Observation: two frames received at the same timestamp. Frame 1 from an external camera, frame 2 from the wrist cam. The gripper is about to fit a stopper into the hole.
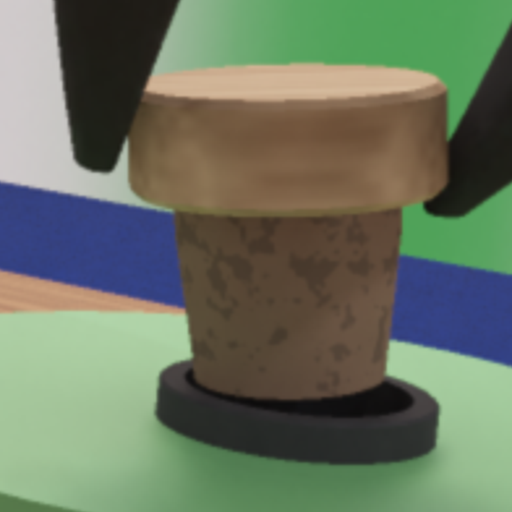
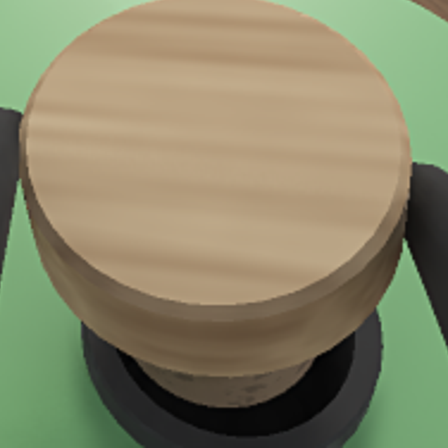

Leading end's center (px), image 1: (289, 374)
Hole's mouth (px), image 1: (298, 387)
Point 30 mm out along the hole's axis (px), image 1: (325, 135)
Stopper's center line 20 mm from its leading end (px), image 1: (287, 206)
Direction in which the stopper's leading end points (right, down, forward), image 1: [0.03, 0.99, 0.15]
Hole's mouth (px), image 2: (230, 317)
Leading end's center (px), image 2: (219, 310)
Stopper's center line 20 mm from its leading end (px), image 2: (213, 217)
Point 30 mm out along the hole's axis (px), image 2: (258, 173)
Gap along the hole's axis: 1.5 mm
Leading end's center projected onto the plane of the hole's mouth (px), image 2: (218, 316)
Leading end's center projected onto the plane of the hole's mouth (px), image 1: (288, 386)
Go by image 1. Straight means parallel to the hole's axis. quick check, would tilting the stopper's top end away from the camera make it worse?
no
